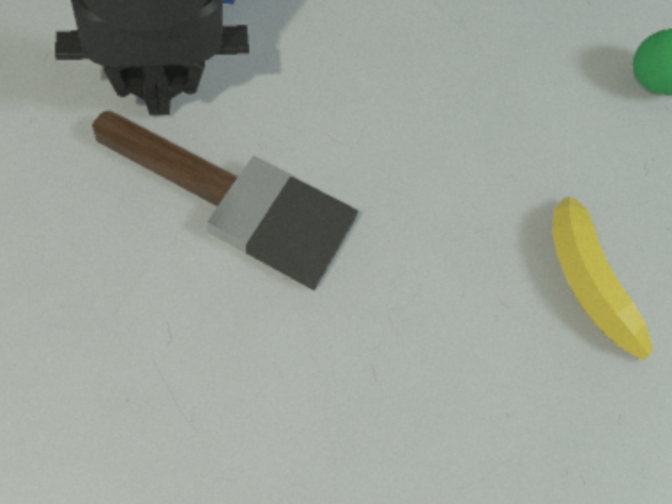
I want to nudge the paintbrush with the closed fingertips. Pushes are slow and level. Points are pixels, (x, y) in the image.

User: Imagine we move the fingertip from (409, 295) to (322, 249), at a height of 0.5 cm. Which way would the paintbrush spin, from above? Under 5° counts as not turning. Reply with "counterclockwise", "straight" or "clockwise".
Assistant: straight
